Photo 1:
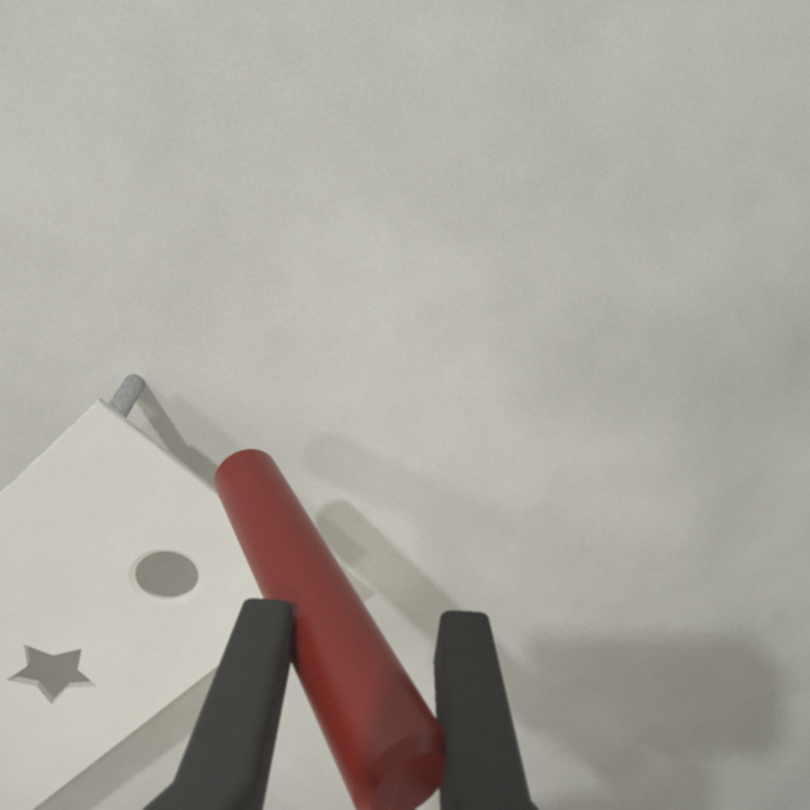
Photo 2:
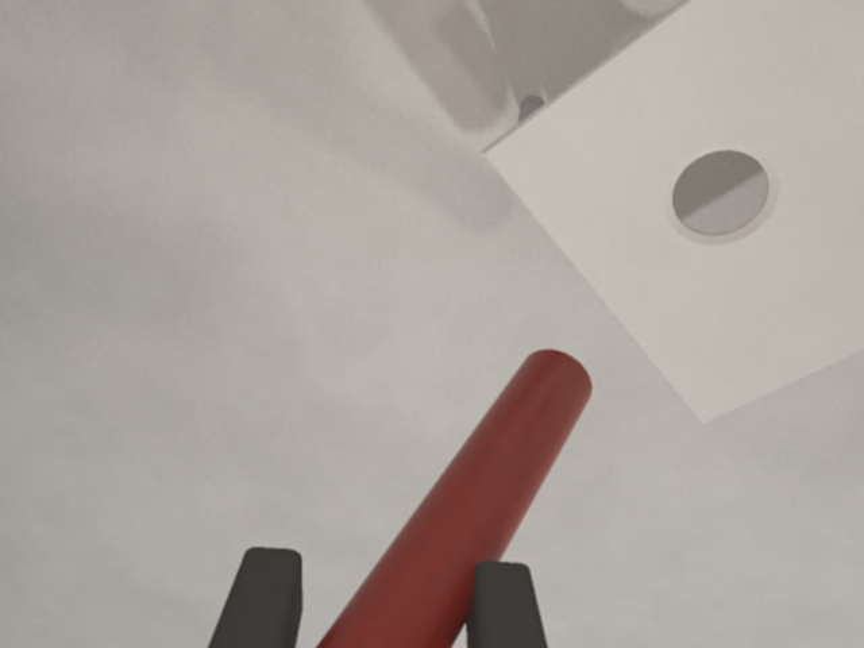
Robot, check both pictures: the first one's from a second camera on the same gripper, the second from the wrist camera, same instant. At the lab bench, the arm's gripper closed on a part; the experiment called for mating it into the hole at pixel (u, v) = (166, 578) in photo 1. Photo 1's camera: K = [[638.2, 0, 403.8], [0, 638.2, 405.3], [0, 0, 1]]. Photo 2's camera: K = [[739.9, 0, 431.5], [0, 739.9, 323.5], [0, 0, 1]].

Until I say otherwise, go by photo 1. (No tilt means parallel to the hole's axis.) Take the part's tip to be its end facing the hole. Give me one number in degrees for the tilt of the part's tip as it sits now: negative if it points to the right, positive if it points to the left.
+19°

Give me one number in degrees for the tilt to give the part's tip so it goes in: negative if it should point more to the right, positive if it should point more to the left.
-19°

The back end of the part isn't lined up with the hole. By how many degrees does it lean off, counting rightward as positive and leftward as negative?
+19°

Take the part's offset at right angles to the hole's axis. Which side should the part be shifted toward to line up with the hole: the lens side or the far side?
the far side

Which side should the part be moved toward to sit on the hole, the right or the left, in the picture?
left
